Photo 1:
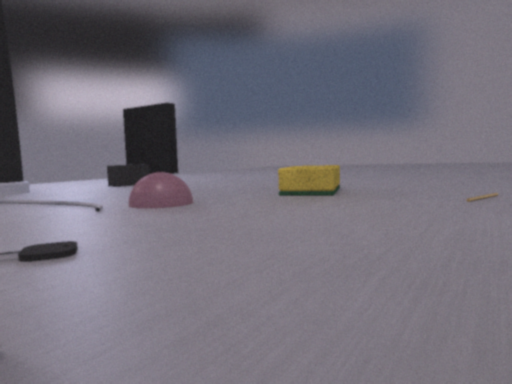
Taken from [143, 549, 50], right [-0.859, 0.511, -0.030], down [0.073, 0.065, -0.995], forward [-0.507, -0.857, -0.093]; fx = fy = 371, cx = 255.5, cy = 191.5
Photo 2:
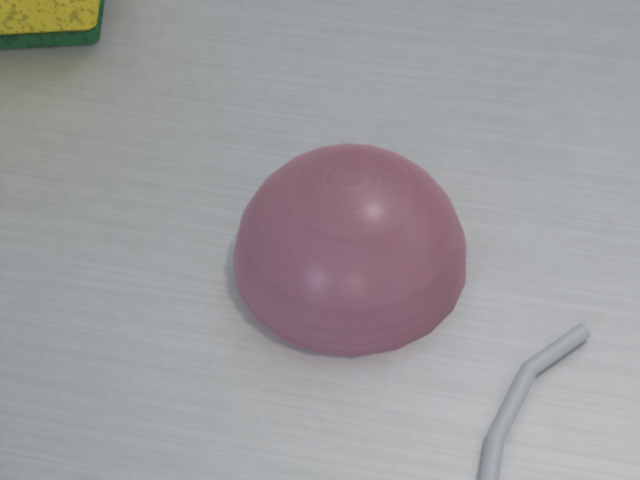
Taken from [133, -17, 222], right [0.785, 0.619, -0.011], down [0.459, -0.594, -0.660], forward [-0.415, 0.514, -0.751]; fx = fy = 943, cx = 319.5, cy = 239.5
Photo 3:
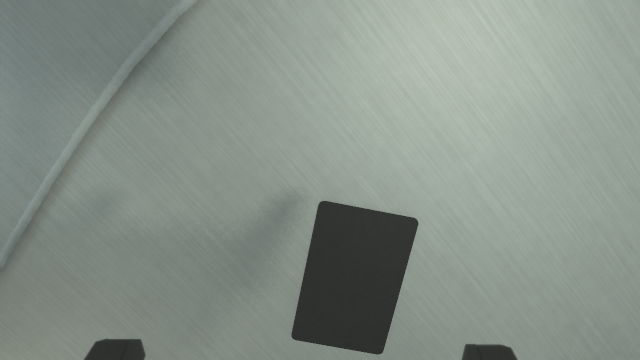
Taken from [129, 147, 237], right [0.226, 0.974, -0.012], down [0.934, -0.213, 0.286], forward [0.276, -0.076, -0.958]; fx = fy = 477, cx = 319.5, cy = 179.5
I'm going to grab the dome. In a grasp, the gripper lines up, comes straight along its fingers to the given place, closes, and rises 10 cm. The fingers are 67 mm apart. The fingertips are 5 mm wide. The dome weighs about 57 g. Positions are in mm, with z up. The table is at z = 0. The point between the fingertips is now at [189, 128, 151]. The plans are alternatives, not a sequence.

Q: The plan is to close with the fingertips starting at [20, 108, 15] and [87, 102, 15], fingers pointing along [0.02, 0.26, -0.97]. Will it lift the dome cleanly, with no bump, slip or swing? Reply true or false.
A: false

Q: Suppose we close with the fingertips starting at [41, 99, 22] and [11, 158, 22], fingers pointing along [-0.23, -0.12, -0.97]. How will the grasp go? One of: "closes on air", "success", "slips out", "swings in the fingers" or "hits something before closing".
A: hits something before closing
